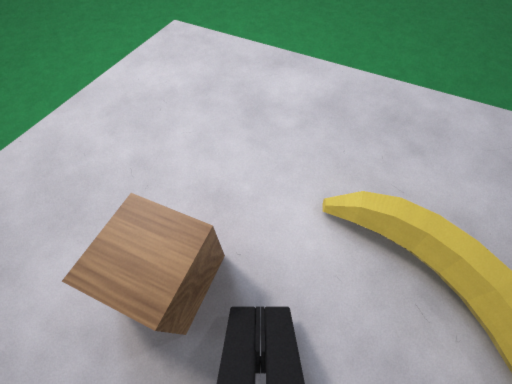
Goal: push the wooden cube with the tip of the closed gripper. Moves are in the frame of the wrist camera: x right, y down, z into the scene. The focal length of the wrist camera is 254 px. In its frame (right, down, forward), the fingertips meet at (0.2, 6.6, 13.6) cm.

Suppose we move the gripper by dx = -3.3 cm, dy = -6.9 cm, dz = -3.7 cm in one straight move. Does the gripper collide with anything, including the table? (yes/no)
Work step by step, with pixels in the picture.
Path of the gripper's tip: (260, 315) to (176, 186)
Height above the table: 0.9 cm to 7.6 cm
After 3.6 cm, a finger hits the wooden cube at (197, 262).
Answer: yes

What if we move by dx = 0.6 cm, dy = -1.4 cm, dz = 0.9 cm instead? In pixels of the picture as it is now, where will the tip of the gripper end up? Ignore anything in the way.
(269, 283)
